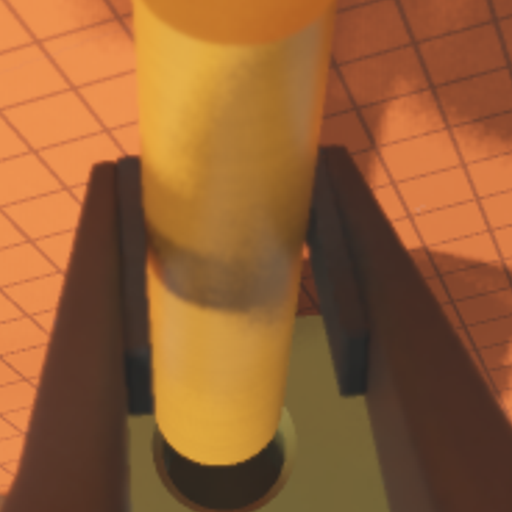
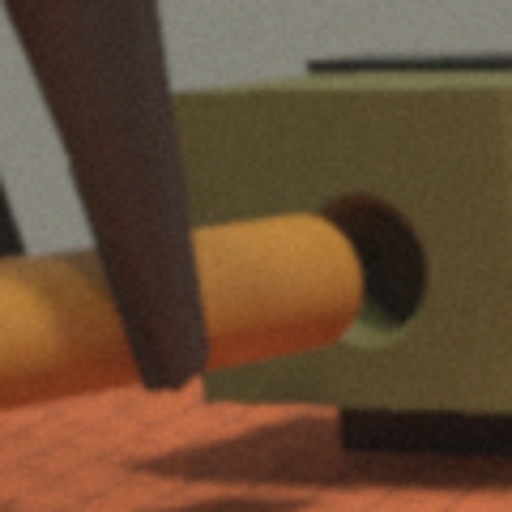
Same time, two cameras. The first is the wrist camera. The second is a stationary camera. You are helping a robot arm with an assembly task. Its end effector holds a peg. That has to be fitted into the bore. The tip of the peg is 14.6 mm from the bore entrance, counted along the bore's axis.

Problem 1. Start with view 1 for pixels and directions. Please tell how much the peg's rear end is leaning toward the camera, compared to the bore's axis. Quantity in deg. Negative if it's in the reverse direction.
0.6
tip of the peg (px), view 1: (218, 400)
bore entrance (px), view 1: (224, 443)
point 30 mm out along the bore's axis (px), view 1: (229, 344)
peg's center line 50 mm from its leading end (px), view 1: (227, 194)
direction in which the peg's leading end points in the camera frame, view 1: [-0.04, 0.66, 0.75]
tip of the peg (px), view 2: (306, 282)
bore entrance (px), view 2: (364, 270)
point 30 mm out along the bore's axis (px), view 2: (228, 297)
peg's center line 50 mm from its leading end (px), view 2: (58, 326)
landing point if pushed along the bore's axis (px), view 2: (371, 269)
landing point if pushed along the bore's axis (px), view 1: (217, 445)
